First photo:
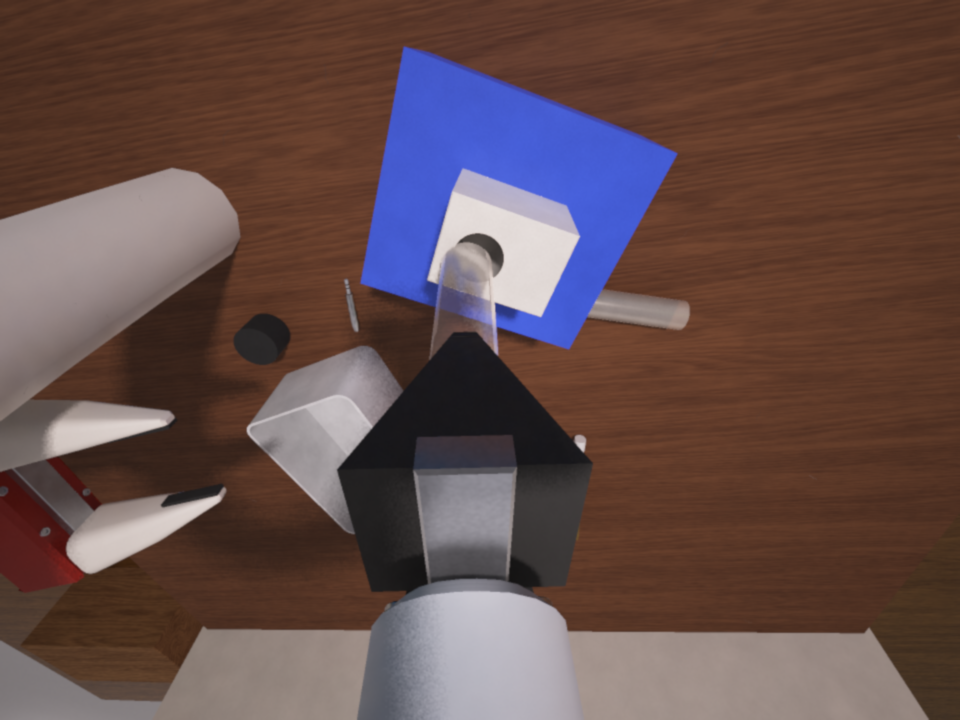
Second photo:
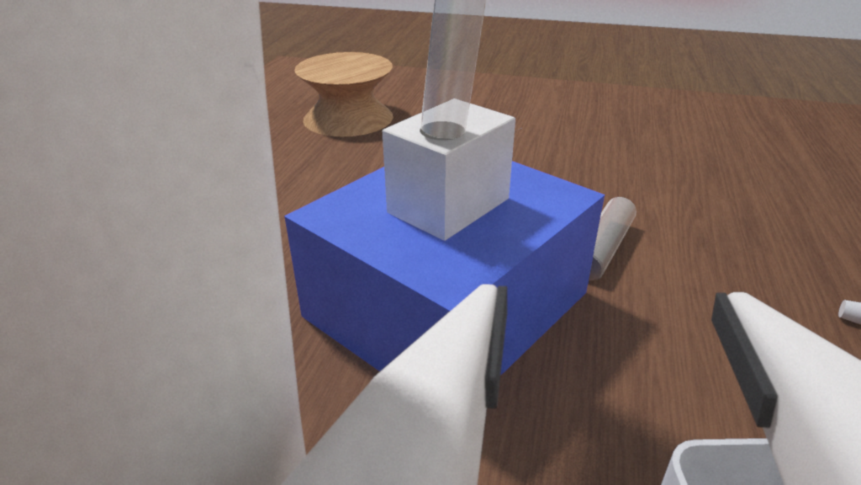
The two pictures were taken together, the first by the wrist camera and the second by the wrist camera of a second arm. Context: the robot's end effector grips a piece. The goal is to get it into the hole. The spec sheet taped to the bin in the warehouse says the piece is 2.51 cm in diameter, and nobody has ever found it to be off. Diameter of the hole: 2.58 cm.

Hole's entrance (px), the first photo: (478, 258)
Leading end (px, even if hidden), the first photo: (466, 265)
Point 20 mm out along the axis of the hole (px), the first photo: (475, 274)
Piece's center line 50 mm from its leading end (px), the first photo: (465, 324)
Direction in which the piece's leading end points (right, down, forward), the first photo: [0.00, -0.64, 0.77]
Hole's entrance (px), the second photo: (442, 130)
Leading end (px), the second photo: (442, 130)
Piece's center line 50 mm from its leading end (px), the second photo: (455, 38)
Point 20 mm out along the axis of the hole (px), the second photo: (442, 96)
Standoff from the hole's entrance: 3 mm
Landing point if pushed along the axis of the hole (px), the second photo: (442, 134)
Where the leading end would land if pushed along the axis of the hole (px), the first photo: (467, 263)
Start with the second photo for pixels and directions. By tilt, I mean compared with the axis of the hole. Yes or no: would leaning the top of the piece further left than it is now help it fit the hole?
yes
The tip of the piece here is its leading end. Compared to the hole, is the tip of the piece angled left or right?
Left.
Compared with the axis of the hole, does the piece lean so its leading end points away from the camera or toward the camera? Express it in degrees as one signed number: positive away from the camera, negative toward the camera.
-1
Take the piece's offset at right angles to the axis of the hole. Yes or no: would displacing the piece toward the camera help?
No
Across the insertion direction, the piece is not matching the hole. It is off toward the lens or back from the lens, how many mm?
Toward the lens, 6 mm.
